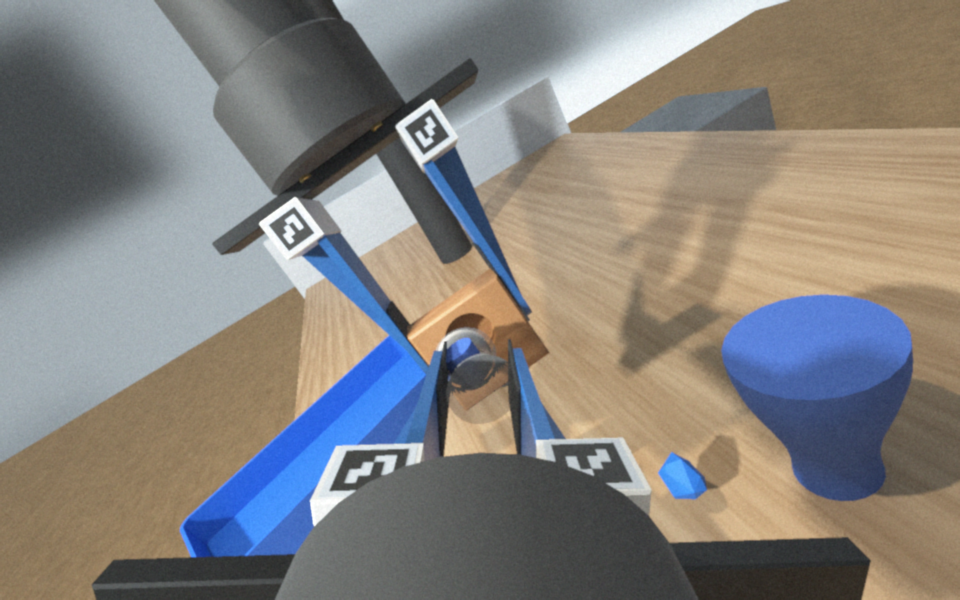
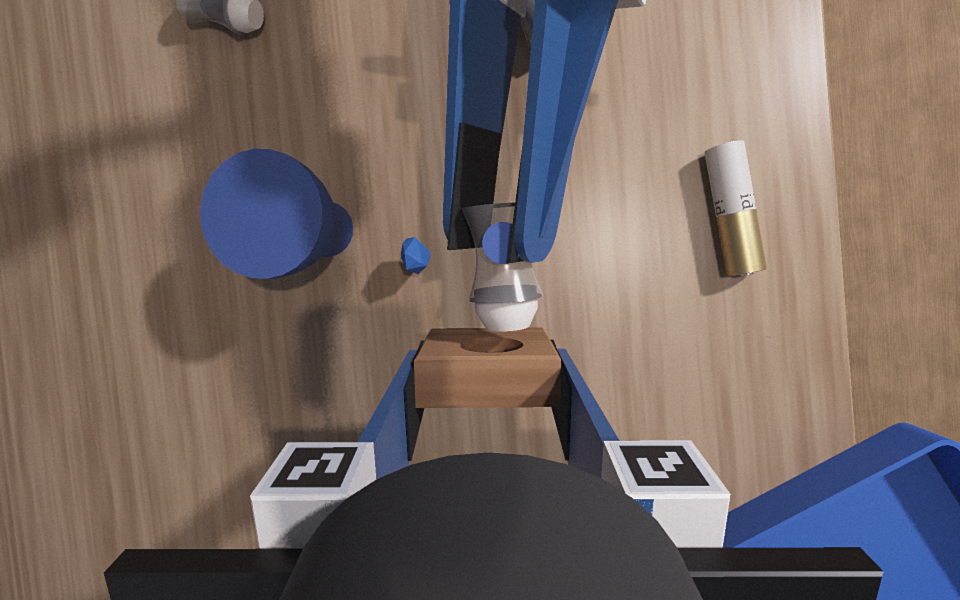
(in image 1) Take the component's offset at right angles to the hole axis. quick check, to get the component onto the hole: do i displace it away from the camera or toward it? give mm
toward the camera, 0.8 mm

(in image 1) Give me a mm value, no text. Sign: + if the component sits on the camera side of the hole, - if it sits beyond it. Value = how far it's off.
-0.8

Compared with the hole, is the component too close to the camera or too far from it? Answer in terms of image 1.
Too far

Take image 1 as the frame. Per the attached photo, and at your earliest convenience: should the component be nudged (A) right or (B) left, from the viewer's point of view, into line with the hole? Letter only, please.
A

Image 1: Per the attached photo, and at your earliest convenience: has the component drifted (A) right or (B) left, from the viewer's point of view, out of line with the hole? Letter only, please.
B

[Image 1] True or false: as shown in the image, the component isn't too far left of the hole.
False

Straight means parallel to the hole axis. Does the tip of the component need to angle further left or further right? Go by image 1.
Further right

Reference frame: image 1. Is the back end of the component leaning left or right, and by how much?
Right, 3.9°
